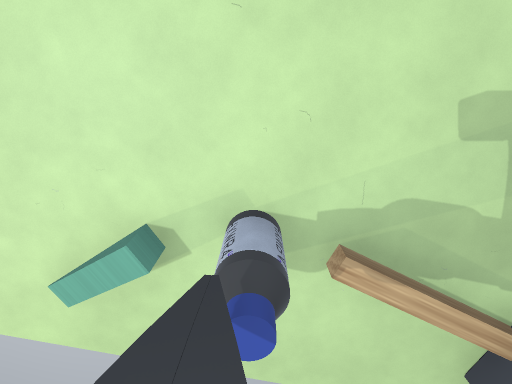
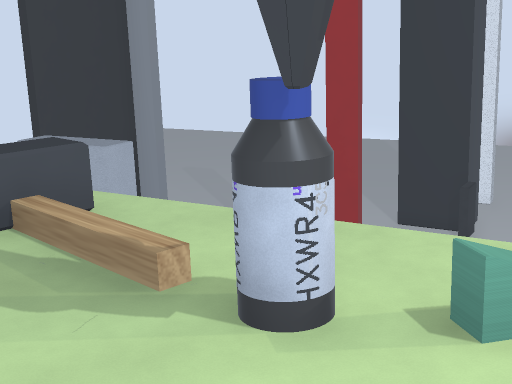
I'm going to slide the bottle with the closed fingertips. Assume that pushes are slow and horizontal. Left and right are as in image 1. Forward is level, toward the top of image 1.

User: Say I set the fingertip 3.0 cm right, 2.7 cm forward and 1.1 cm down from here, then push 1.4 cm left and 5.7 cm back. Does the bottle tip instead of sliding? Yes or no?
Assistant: Yes
